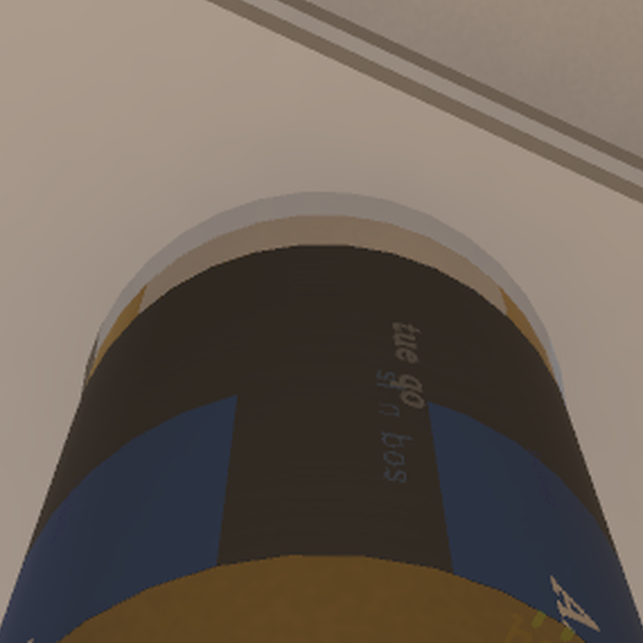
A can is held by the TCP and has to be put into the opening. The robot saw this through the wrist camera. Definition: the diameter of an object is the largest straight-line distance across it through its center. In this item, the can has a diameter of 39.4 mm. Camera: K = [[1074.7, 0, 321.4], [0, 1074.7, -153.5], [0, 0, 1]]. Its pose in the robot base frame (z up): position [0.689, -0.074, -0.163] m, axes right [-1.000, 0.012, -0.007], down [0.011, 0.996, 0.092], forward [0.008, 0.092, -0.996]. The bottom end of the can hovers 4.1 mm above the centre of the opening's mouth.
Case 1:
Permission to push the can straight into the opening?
No. Shift the can 3 mm away from the camera. Then push it straight in.

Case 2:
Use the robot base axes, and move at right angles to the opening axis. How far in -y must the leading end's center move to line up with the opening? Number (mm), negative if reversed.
-3

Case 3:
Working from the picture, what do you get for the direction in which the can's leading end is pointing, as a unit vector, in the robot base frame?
[0.01, -0.03, -1.00]

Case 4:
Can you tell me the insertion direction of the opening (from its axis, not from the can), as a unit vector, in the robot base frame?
[0.00, 0.00, -1.00]

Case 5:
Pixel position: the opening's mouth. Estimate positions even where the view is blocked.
[322, 427]

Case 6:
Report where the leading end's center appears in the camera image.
[321, 428]

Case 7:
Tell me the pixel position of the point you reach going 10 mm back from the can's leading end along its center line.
[321, 518]

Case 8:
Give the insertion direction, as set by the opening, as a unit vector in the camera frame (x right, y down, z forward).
[0.01, -0.09, 1.00]

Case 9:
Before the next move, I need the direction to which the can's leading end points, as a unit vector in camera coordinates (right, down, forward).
[0.00, -0.13, 0.99]

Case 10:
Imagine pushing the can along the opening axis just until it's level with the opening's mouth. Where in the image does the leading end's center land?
[322, 398]

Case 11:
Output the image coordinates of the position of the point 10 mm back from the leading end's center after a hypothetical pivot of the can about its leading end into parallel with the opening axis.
[320, 514]

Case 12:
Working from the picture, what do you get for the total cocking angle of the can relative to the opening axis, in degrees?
2
